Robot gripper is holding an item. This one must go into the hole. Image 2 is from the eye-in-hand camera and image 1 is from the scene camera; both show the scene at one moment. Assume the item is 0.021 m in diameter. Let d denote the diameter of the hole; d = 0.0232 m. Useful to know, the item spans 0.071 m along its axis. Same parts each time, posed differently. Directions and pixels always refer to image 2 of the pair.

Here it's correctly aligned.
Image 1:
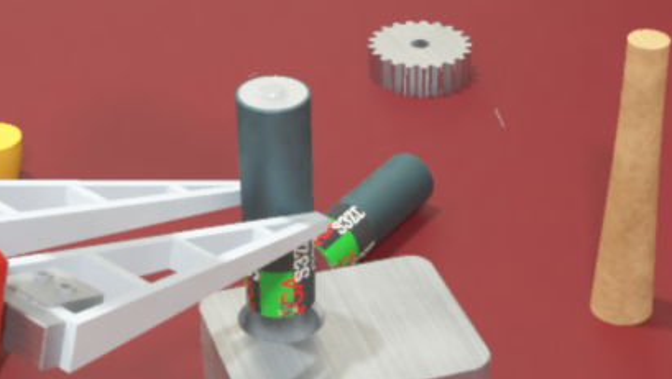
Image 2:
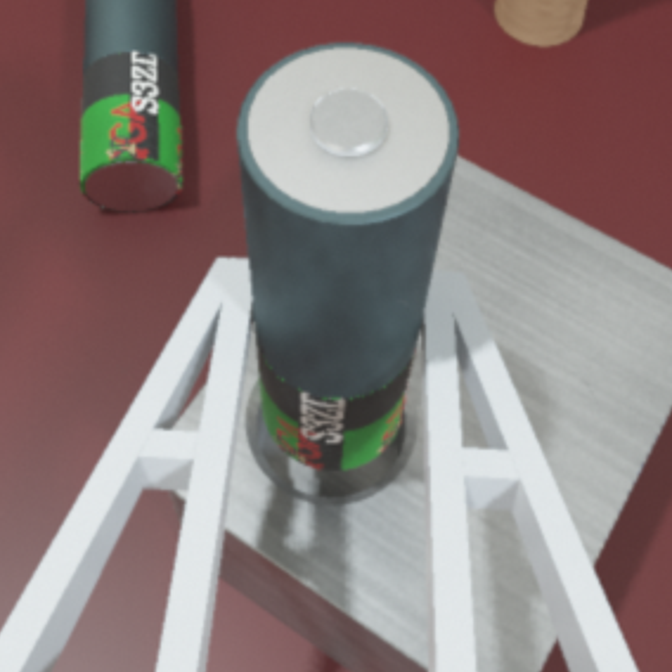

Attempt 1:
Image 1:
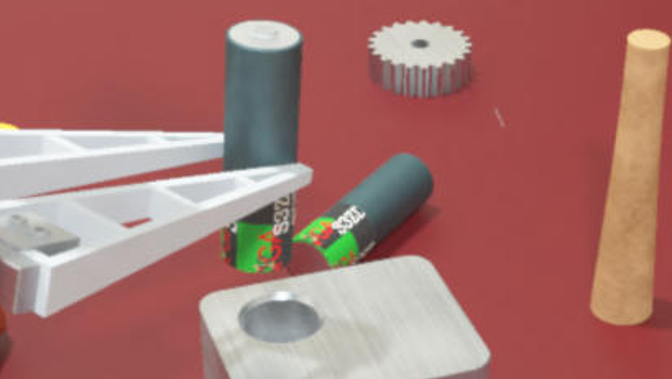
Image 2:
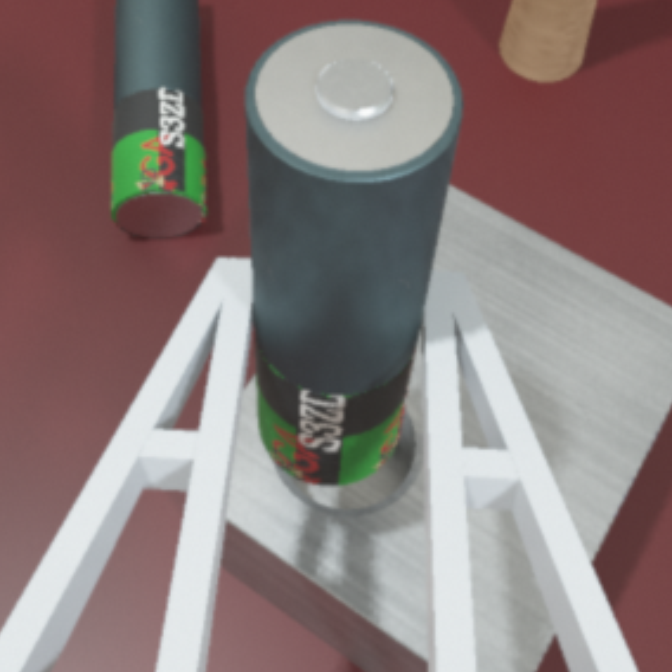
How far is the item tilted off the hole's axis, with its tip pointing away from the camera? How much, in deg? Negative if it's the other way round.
-5
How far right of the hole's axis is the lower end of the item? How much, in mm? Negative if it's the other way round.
-3.1
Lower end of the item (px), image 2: (329, 418)
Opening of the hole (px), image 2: (347, 436)
